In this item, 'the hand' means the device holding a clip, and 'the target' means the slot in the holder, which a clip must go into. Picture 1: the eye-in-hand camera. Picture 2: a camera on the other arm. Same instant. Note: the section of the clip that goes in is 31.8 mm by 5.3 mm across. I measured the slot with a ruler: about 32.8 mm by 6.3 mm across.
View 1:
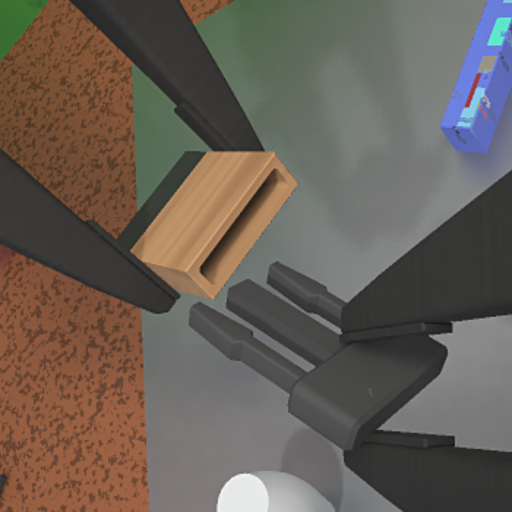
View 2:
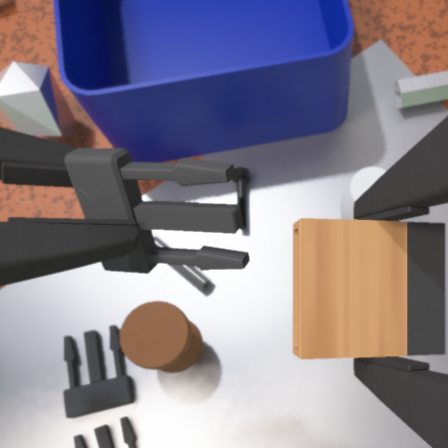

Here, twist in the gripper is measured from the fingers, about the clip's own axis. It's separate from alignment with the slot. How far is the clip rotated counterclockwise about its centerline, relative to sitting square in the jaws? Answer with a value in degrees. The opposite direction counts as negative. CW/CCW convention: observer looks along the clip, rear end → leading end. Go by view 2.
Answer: 30
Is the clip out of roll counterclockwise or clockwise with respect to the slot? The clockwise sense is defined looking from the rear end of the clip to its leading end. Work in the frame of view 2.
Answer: clockwise
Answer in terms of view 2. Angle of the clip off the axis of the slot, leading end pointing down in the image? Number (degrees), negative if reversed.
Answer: 2
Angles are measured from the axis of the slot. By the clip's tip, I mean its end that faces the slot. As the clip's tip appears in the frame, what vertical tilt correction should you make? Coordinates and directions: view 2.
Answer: Tip tilted up
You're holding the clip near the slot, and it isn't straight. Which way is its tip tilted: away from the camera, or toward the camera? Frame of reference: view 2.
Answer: toward
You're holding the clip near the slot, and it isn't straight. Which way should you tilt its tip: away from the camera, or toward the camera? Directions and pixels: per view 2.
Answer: away
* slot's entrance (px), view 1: [244, 226]
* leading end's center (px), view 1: [235, 292]
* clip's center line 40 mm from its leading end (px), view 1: [382, 385]
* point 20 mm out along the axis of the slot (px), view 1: [296, 233]
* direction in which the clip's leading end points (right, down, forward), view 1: [-0.77, -0.51, 0.38]
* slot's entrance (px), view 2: [295, 288]
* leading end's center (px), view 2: [238, 219]
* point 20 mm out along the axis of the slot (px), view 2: [221, 288]
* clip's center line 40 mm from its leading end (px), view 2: [107, 213]
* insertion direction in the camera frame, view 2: [0.97, 0.00, 0.24]
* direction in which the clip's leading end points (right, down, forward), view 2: [0.97, 0.07, -0.23]
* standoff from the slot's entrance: 16 mm
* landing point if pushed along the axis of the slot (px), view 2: [296, 221]
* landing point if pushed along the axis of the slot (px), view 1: [198, 282]
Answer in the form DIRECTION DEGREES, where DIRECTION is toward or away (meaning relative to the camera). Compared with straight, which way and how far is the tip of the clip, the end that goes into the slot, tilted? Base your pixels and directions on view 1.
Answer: toward 22
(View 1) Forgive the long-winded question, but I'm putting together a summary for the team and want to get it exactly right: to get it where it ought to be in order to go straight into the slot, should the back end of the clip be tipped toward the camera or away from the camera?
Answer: Toward
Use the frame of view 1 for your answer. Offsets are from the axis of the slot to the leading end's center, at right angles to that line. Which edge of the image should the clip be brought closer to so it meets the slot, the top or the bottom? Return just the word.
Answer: top
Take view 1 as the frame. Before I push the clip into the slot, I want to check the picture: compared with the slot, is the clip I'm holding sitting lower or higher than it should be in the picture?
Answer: lower
